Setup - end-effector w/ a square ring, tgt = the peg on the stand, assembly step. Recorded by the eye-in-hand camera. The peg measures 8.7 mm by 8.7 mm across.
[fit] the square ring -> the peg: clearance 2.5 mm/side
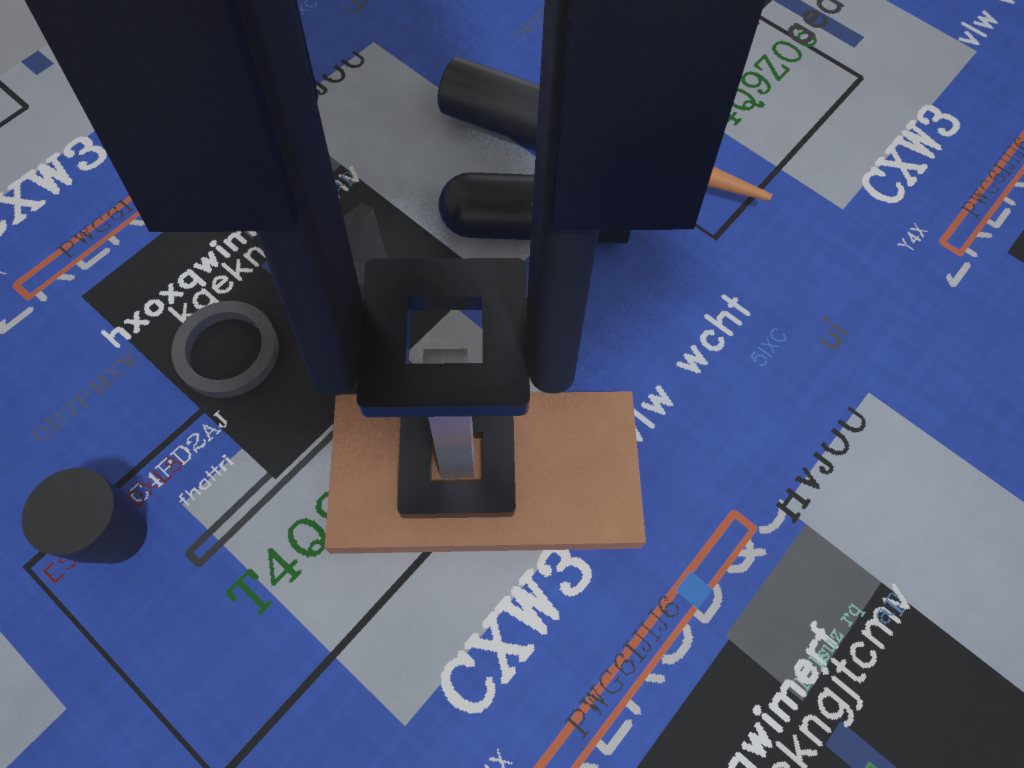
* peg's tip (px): (445, 368)
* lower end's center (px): (446, 342)
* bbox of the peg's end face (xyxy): [422, 348, 467, 389]
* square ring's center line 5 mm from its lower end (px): (444, 329)
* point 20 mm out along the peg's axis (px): (438, 320)
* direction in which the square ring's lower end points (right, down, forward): [-0.03, 0.40, 0.92]
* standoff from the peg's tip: 7.6 mm
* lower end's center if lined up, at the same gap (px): (442, 352)
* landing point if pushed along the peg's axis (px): (448, 359)
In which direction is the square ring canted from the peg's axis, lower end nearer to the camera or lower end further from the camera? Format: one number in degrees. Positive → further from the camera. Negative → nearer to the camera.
0
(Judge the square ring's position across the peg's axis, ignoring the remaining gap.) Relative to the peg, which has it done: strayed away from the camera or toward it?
away
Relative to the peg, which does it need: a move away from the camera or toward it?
toward
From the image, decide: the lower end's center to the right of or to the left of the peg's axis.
right
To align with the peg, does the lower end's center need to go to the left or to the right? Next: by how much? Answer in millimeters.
left, 0.9 mm
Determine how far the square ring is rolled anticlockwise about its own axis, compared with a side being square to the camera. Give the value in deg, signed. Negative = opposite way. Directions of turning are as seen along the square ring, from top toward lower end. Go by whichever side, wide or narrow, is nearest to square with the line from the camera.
-7
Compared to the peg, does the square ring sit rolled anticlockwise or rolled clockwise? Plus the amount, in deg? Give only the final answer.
0 deg
